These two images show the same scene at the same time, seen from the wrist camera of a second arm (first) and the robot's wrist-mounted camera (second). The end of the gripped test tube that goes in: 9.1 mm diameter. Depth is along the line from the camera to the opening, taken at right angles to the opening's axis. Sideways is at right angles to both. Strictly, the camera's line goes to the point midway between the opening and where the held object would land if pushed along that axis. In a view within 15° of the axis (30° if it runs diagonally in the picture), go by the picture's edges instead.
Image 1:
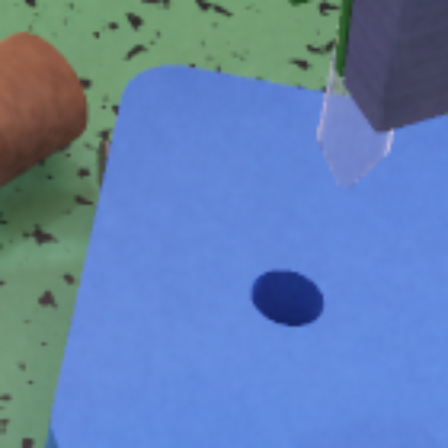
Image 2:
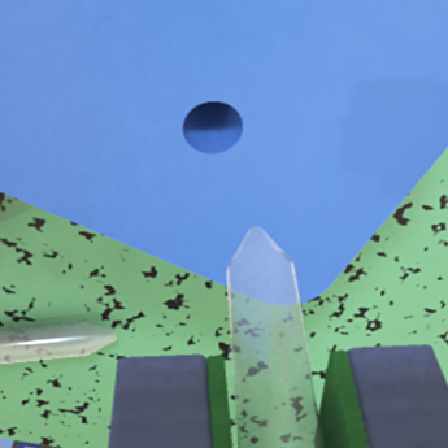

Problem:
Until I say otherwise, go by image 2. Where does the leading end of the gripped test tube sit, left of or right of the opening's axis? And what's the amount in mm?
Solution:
4 mm right

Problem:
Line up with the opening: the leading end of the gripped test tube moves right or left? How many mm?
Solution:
4 mm left

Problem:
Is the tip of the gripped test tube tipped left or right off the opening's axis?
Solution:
right

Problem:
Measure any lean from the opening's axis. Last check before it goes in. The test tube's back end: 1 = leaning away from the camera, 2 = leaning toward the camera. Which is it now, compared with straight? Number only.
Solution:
1

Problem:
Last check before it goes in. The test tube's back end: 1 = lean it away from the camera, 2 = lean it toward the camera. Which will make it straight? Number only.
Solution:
2
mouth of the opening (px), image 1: (287, 297)
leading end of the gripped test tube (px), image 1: (344, 181)
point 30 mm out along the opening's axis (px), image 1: (330, 160)
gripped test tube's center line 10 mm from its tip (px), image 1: (355, 129)
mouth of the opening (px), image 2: (212, 127)
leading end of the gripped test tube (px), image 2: (255, 232)
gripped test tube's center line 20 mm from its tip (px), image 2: (268, 340)
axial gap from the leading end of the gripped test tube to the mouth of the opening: 30 mm
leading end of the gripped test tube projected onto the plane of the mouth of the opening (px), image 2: (236, 127)
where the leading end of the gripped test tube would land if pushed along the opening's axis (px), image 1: (299, 319)

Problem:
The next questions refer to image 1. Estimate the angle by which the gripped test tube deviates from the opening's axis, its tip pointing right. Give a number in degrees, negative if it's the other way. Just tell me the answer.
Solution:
4

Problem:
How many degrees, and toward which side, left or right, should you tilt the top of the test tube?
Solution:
4 degrees, right
